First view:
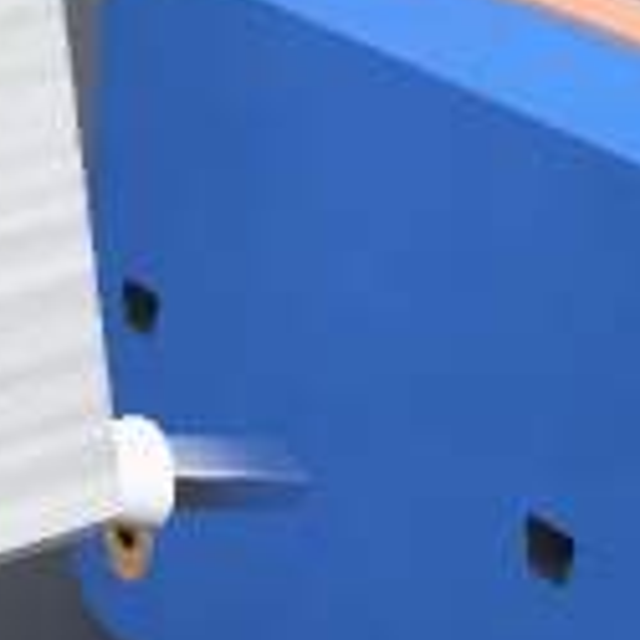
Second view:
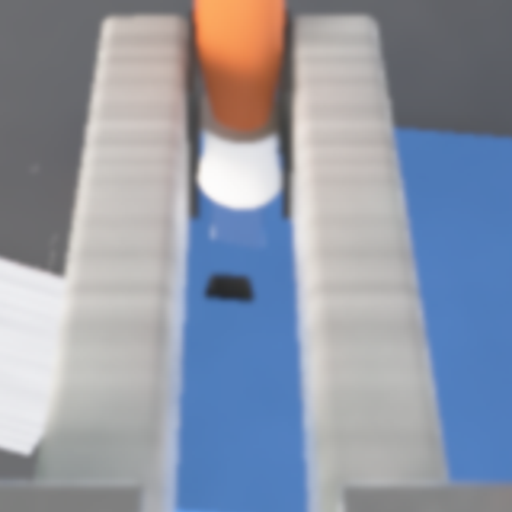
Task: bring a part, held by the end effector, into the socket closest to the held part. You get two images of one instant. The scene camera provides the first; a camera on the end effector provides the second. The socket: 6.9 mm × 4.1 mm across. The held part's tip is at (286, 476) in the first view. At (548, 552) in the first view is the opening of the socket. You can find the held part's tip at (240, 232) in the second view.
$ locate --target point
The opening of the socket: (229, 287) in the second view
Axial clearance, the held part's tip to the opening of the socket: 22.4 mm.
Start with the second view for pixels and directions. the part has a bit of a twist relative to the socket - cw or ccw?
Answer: cw

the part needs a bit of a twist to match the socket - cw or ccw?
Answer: ccw

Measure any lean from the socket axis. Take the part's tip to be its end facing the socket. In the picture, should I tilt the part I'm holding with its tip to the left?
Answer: Yes

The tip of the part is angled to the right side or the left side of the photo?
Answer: It is angled to the right side.

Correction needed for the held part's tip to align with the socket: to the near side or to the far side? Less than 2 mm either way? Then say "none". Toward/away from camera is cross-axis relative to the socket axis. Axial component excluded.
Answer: far side

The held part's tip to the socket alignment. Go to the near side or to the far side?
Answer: far side

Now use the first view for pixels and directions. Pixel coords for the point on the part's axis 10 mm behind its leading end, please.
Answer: (166, 474)

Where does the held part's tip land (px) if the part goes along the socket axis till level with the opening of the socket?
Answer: (557, 451)

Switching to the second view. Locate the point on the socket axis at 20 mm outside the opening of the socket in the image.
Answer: (240, 193)

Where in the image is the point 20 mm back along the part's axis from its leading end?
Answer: (240, 137)

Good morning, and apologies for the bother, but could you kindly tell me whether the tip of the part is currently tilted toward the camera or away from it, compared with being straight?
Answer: Away

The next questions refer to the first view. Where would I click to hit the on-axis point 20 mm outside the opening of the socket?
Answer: (310, 577)

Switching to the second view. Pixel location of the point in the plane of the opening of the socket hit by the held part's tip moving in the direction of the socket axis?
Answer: (228, 338)

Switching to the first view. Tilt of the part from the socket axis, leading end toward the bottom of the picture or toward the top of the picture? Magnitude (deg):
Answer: 4.8 degrees down

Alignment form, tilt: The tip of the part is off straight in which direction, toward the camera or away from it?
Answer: The tip is off straight by 5.9° away from the camera.
